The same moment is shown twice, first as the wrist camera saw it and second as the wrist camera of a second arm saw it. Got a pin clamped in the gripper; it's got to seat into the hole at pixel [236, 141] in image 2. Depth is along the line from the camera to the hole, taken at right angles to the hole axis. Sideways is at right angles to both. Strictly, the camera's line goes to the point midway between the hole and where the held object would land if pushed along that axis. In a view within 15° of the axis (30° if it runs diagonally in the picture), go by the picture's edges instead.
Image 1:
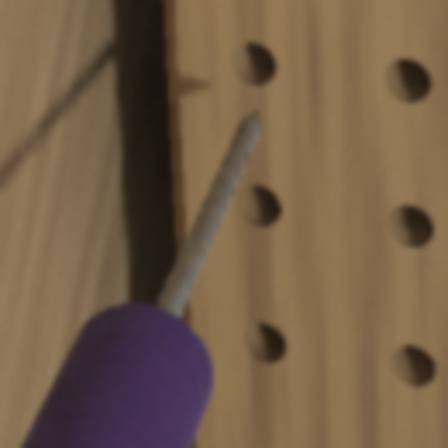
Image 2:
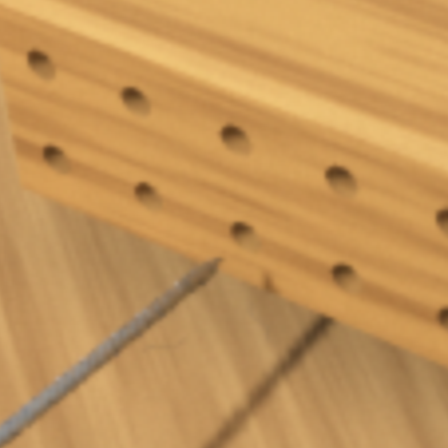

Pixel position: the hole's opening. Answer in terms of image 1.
(407, 81)

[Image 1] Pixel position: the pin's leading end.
(257, 111)

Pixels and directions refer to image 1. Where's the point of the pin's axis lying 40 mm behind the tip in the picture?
(148, 355)

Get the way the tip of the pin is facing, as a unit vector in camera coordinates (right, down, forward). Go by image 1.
[0.27, -0.32, 0.91]

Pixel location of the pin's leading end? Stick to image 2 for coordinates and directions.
(222, 257)

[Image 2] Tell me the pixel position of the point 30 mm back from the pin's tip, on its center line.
(43, 402)

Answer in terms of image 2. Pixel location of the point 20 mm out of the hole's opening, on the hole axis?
(121, 245)

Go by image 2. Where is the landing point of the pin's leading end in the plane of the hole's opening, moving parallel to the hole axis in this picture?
(255, 226)

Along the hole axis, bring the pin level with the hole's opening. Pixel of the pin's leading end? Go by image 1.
(279, 82)

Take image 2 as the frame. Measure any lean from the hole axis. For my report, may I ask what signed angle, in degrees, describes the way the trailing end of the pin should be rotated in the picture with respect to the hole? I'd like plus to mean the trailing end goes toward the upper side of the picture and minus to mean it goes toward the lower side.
-4°

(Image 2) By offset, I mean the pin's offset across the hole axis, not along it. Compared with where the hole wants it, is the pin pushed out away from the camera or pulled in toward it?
Pushed out

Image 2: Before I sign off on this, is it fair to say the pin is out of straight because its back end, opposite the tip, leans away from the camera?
No

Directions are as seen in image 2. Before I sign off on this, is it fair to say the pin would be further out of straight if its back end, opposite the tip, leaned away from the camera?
No

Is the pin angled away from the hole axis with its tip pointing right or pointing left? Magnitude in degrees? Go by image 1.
Left, 7 degrees

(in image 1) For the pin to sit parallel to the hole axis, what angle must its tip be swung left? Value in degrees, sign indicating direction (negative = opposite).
-7
